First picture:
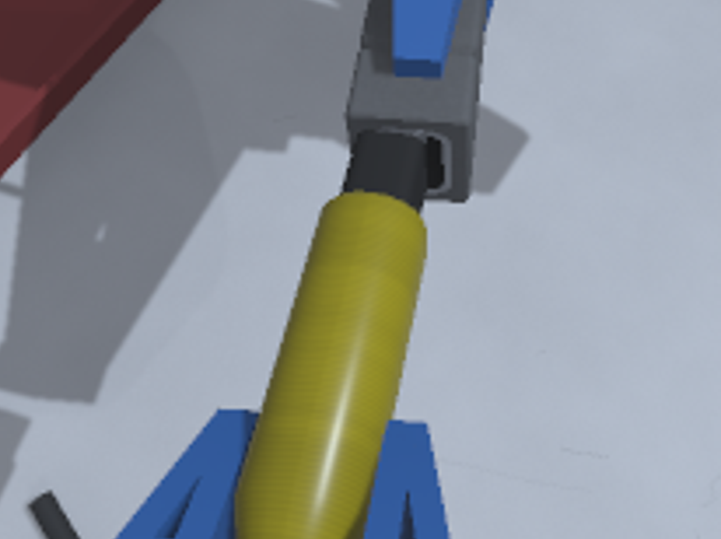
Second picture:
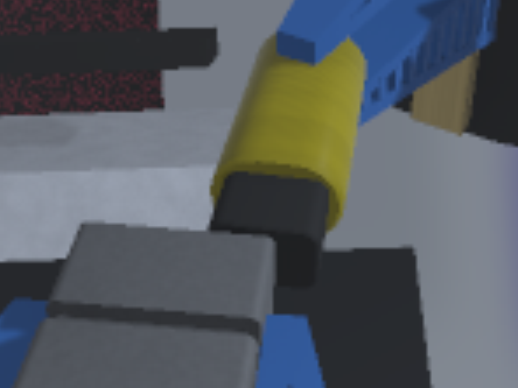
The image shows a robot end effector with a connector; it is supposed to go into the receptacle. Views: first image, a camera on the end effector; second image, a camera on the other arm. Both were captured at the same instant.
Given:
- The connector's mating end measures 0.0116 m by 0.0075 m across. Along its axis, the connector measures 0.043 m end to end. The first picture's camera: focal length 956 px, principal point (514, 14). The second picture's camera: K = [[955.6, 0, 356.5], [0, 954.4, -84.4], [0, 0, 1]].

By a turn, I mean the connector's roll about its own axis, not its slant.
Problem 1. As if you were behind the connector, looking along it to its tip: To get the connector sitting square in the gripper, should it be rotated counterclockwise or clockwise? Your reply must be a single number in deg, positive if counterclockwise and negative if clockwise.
0
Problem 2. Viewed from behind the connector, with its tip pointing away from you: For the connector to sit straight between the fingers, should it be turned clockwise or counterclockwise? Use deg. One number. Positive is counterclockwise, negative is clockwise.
0
